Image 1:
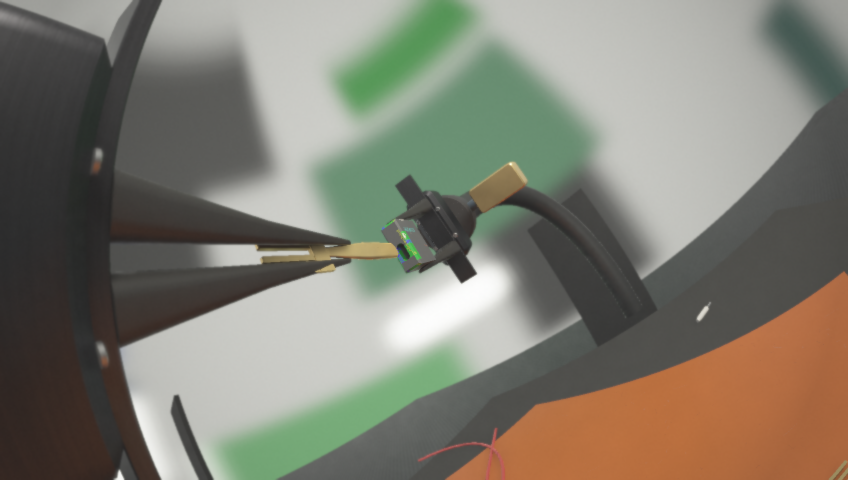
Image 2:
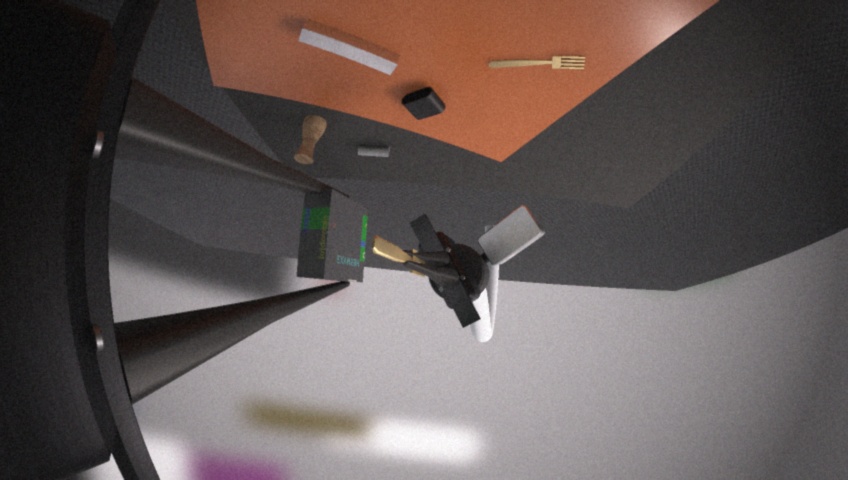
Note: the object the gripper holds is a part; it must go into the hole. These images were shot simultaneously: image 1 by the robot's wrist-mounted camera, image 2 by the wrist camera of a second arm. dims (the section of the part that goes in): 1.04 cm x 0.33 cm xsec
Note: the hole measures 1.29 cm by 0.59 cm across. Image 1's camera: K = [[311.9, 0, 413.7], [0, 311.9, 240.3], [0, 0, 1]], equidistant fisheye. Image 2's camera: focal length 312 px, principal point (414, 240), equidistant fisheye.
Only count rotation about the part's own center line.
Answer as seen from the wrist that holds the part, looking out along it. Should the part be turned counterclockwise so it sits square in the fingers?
no

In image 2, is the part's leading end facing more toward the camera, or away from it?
toward

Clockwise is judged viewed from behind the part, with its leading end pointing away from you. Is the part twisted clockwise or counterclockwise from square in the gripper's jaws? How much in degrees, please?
counterclockwise, 29°

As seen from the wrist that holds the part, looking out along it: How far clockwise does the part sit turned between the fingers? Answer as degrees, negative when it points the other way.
-29
